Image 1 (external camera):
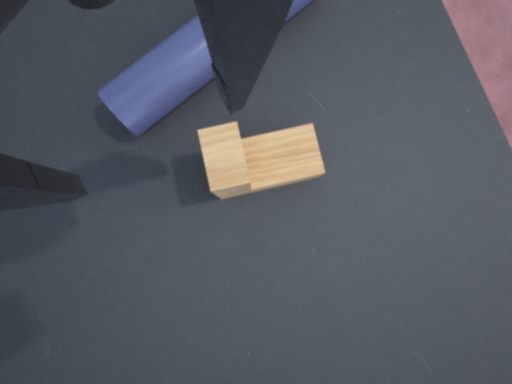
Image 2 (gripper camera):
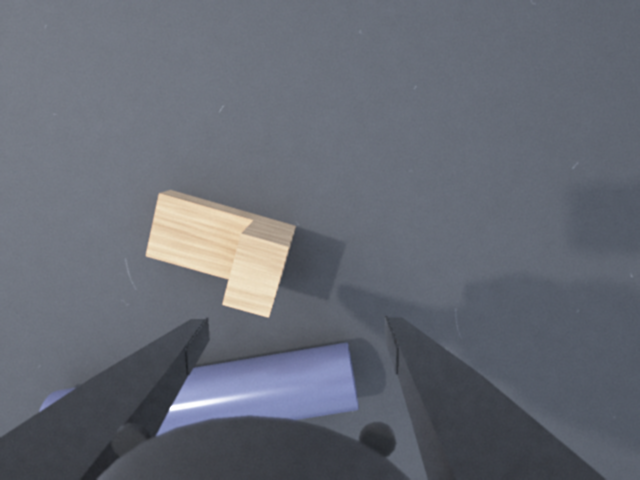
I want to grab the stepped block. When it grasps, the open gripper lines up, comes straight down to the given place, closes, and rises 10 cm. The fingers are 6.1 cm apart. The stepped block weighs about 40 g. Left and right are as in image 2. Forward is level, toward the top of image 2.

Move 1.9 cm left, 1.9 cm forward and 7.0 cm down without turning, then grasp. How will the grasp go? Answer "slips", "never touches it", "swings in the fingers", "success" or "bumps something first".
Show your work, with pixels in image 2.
Open fingertips: [204, 235] and [328, 233]
Their height above the table: 2.6 cm
Way in: clear.
The fingers overlap it by 2.5 cm from their tips.
Width at the pads: 2.3 cm
Once gripped, the pads press on it about 10° from head-on.
Weight: about 40 g
Center of mass: [236, 249], 2.1 cm horizontally from the middle of where it's gripped
The pads can hold that.
Answer: success

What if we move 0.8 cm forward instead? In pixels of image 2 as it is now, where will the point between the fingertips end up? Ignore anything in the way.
[296, 305]

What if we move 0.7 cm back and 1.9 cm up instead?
[293, 373]

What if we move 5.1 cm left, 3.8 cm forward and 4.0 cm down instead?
[180, 203]

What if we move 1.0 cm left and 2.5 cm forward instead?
[266, 257]

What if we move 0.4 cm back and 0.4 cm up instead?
[296, 345]

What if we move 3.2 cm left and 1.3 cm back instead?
[206, 361]

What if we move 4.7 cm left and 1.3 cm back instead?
[163, 361]

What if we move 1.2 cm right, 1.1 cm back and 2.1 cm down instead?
[329, 330]
